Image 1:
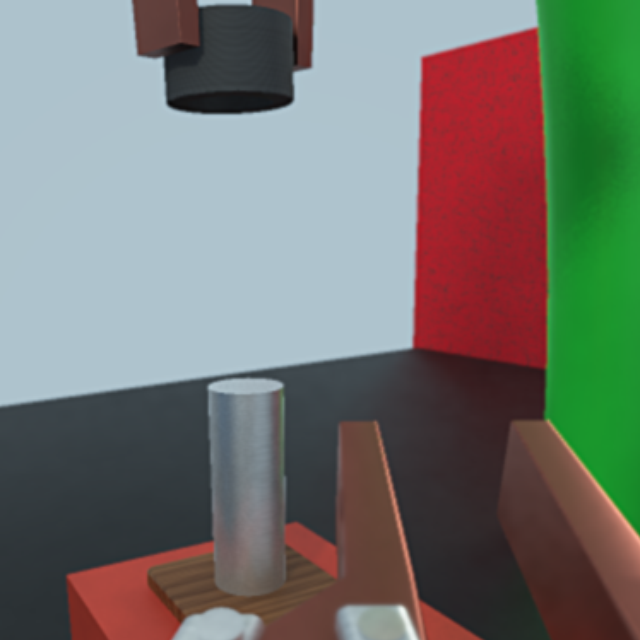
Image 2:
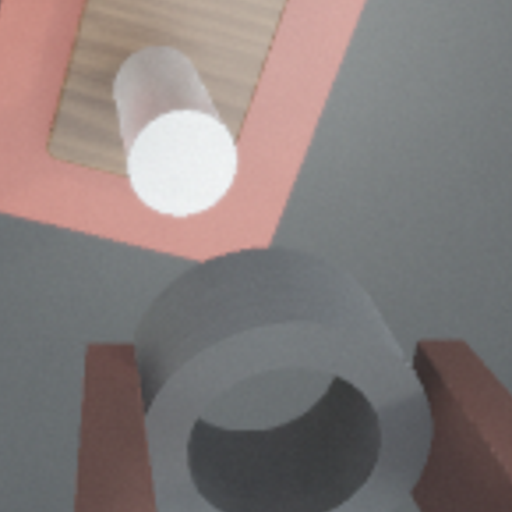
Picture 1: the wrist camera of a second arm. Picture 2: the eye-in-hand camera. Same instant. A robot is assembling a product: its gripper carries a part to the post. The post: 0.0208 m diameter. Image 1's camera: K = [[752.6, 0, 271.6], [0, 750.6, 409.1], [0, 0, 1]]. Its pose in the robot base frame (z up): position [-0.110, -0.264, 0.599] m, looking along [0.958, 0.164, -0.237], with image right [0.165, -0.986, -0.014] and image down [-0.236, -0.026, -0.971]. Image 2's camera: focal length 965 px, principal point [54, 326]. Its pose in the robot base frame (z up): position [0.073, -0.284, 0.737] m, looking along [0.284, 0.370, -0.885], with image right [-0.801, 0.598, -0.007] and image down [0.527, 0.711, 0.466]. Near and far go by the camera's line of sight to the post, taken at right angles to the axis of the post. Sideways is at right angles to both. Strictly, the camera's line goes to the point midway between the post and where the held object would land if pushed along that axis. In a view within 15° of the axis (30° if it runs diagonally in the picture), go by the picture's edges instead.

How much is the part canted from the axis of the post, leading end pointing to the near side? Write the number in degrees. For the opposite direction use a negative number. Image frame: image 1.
1
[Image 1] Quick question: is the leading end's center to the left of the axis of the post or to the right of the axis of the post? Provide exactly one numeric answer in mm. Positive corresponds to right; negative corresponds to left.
-2.3
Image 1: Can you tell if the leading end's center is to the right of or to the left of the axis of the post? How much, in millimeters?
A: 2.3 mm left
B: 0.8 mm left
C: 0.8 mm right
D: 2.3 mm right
A
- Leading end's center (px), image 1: [230, 104]
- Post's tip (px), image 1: [245, 385]
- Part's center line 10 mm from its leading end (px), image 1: [228, 61]
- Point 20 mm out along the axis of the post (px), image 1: [244, 313]
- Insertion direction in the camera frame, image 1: [0.01, 0.97, 0.24]
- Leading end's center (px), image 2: [254, 362]
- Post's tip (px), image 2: [182, 164]
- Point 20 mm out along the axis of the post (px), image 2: [194, 200]
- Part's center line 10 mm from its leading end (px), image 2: [268, 406]
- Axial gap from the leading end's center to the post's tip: 73.3 mm
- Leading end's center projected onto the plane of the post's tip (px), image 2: [188, 173]
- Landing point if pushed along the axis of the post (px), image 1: [237, 385]
